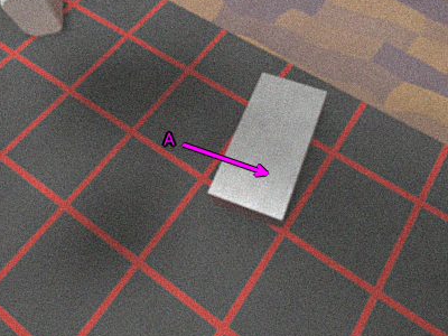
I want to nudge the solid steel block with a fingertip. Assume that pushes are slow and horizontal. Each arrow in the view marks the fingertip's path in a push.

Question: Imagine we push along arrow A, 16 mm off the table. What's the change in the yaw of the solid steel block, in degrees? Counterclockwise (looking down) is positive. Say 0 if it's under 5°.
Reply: 38
